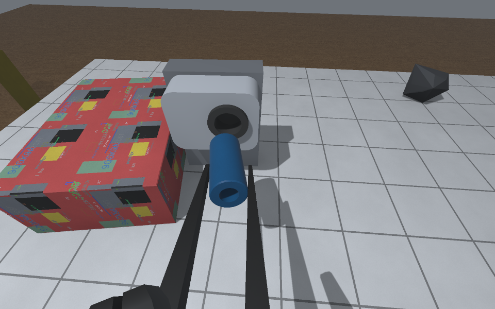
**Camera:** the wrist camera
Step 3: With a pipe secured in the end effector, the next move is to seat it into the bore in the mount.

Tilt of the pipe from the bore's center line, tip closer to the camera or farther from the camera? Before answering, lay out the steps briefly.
If it were straight, the pipe would be seen about 45° from end-on
It's seen about 34° from end-on
Its tail end leans 45 - 34 = 11° closer to the camera, so its tip points farther from the camera
Answer: Farther
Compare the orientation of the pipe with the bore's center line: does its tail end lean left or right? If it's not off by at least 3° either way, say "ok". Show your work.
Tip at (224, 146)
30 mm back along its center line: (227, 174)
If it were straight, that would be at (220, 181)
The difference has a component of 6.1 px right
At about 1.69 px/mm, that's 6.1 / 1.69 = 3.6 mm
Its tail end leans asin(3.6 / 30) = 7° that way, so its tip points left
Answer: Right
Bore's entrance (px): (227, 124)
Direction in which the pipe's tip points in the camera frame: [-0.14, -0.59, 0.80]
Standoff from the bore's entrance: 24.9 mm
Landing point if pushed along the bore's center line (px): (227, 123)
